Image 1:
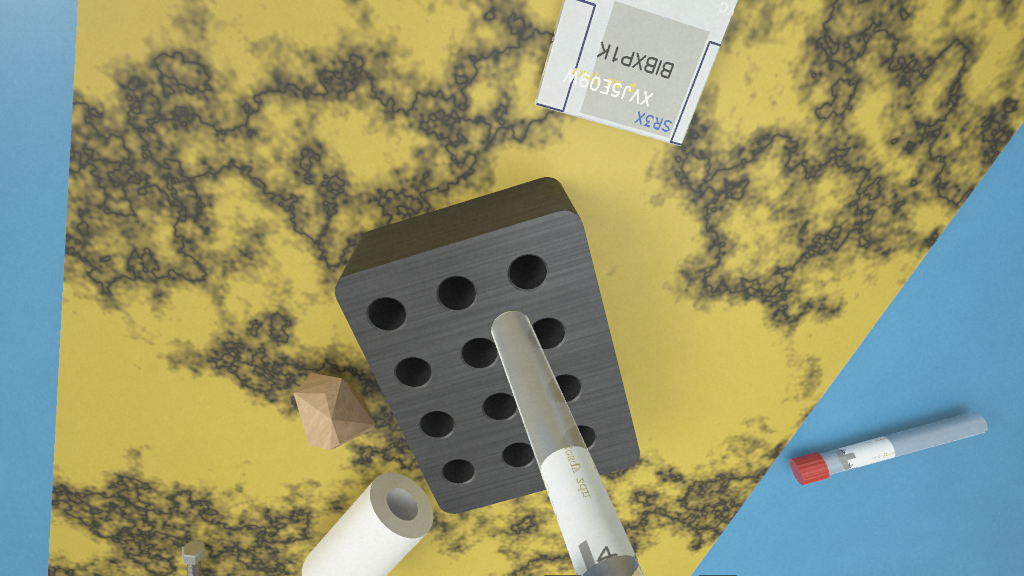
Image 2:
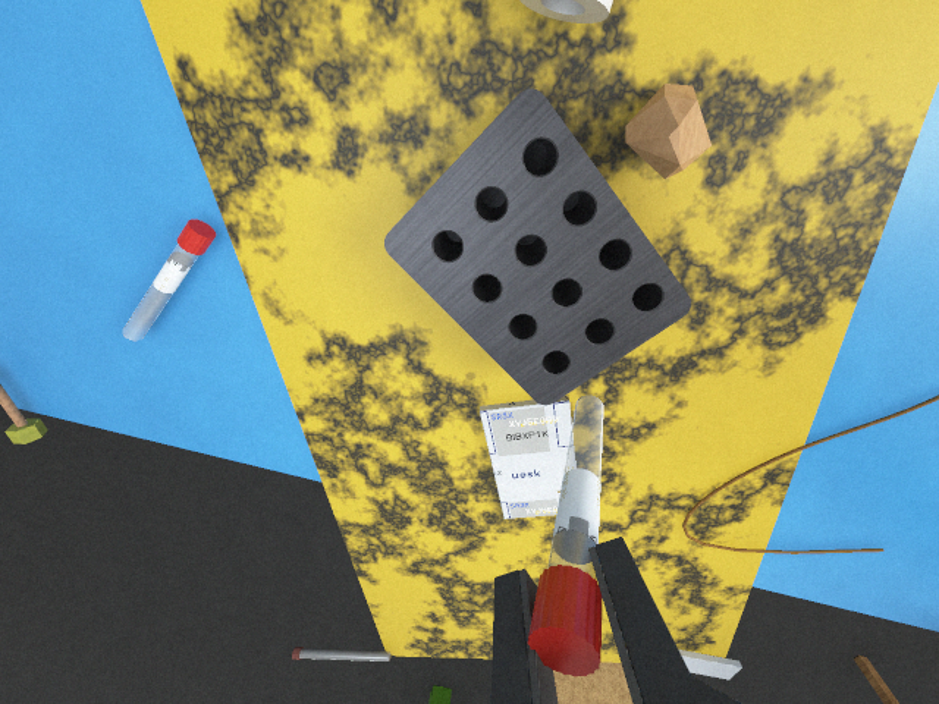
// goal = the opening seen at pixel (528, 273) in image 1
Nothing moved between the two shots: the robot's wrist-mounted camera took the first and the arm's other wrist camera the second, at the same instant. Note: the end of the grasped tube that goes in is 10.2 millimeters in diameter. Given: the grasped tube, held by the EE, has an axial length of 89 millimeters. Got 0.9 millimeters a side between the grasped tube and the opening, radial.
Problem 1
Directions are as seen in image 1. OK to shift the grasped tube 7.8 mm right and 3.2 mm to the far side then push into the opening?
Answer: Not yet. Tilt the grasped tube's back end 9° left and 12° to the near side, pivoting on its leading end. Then make that move, and guide it straight in.
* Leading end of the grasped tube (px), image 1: [509, 325]
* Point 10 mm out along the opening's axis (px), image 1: [531, 286]
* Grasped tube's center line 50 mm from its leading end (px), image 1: [576, 491]
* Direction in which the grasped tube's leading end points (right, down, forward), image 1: [-0.25, -0.57, 0.78]
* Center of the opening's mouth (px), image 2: [556, 363]
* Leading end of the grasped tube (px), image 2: [589, 405]
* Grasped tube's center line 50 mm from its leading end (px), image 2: [579, 499]
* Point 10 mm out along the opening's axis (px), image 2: [558, 374]
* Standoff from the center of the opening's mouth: 36.3 mm
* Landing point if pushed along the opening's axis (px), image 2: [574, 360]
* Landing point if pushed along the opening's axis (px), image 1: [502, 268]
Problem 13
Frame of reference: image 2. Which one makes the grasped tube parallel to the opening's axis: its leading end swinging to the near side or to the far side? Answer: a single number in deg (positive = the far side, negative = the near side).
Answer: -9
